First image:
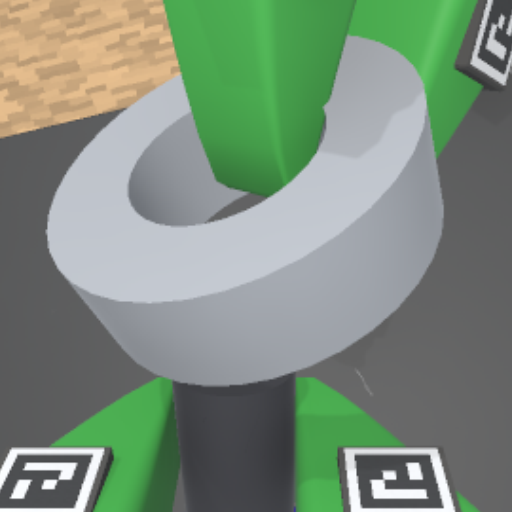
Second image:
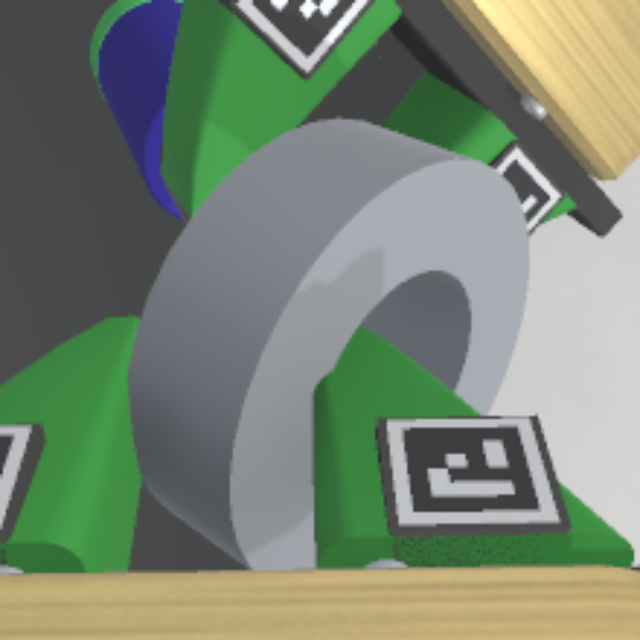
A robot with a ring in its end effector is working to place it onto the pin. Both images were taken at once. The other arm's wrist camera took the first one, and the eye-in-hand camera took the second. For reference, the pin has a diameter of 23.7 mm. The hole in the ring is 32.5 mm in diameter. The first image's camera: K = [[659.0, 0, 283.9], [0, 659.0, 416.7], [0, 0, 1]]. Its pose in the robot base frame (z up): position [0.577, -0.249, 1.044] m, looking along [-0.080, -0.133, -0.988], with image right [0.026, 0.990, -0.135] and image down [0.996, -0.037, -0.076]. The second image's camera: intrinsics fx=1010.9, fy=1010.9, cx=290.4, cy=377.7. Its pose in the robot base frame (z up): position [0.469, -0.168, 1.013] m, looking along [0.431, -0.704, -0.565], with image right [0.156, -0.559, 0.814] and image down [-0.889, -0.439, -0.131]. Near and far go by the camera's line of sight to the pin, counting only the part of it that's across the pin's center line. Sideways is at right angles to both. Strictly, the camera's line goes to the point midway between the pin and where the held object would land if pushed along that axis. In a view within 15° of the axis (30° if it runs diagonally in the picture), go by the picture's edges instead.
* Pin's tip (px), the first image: (233, 363)
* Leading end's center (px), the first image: (265, 244)
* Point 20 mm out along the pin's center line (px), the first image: (228, 262)
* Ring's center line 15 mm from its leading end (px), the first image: (233, 172)
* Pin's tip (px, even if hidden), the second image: (287, 264)
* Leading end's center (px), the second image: (294, 332)
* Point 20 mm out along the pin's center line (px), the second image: (329, 331)
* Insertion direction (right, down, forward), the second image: [-0.31, -0.58, 0.76]
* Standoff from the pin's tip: 22 mm
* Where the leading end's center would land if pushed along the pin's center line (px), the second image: (250, 256)
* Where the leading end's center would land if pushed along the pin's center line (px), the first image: (267, 357)

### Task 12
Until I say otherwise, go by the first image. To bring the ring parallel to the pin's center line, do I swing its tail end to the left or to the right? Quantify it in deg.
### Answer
Right, 20°

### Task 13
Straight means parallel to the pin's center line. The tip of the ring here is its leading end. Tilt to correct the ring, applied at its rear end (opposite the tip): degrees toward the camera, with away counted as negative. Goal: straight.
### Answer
-21°

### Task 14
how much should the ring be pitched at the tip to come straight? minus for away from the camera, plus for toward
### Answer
+21°

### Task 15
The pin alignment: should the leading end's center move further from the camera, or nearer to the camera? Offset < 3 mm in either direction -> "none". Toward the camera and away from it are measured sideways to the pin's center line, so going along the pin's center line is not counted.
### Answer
none
